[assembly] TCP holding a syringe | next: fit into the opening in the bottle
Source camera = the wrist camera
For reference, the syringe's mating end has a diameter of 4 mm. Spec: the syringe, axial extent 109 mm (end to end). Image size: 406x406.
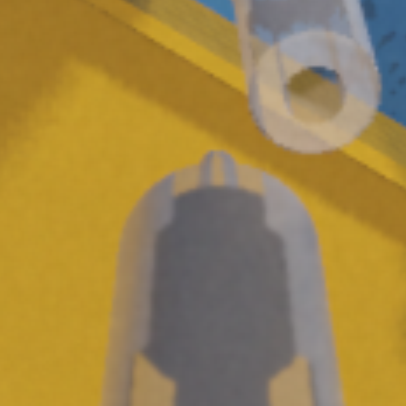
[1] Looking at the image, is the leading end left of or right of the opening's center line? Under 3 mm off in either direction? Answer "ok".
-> Left
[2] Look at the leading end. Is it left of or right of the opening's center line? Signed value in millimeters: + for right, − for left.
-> -9.2
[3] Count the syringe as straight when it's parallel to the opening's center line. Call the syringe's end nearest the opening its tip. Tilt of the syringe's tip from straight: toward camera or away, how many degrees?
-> Away, 11°
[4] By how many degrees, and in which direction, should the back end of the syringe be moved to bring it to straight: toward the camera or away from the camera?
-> 11°, away from the camera
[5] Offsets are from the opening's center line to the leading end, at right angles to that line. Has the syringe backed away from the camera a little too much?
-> Yes
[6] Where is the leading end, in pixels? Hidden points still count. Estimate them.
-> (217,168)
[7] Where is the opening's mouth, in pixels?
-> (315,95)
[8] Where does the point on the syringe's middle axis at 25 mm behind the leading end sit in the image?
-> (219,262)
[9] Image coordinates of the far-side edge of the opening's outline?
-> (319,123)
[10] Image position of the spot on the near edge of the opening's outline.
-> (310,66)
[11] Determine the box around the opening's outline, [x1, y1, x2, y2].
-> [283, 66, 346, 124]
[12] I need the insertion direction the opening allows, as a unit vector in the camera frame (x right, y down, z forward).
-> [-0.06, -0.62, 0.78]
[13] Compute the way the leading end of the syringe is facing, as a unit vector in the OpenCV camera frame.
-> [-0.02, -0.47, 0.88]
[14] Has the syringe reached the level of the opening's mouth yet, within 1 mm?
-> Yes
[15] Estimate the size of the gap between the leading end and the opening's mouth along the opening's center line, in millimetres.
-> 0.4
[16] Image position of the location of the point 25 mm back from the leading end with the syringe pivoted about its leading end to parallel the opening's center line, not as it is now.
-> (235,319)
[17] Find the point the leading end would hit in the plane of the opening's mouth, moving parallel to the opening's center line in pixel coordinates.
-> (217,166)
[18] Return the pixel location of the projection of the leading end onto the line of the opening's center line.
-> (315,97)
